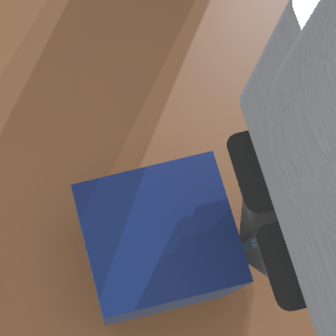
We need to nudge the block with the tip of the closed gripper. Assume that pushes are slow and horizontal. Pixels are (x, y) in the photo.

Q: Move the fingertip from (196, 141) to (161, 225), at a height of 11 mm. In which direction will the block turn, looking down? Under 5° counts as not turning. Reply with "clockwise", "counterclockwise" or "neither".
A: clockwise
